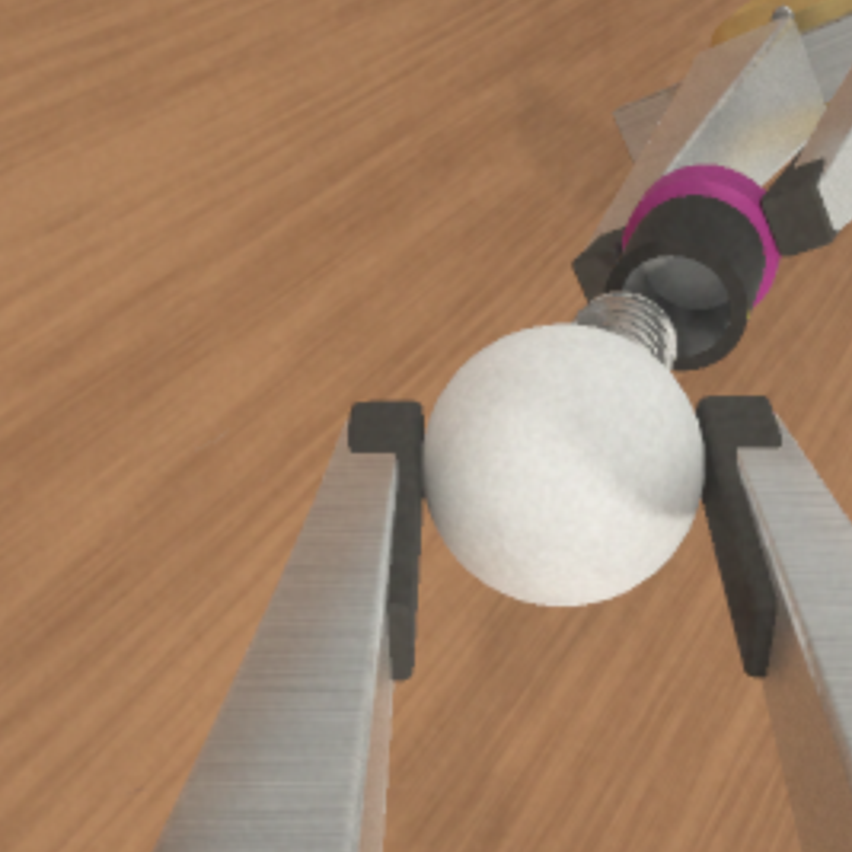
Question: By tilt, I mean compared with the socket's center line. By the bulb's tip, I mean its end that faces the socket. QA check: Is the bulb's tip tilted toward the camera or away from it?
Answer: The tip is tilted 3° away from the camera.

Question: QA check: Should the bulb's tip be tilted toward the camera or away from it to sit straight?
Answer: The tip should be tilted 3° toward the camera.

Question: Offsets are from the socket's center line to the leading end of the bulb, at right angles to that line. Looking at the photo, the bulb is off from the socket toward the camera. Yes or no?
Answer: No

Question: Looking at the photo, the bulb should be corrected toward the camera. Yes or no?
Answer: Yes

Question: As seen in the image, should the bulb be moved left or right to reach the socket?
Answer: Right

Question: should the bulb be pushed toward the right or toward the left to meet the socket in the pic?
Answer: toward the right
